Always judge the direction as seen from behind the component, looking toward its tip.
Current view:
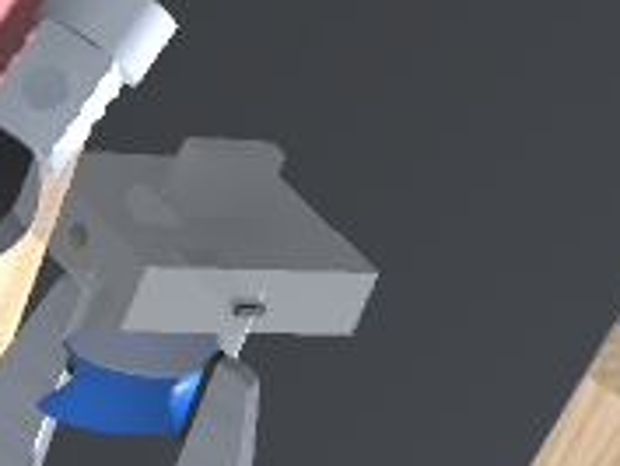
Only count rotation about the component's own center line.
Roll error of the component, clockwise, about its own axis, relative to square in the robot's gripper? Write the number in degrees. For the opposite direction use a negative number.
-30.6
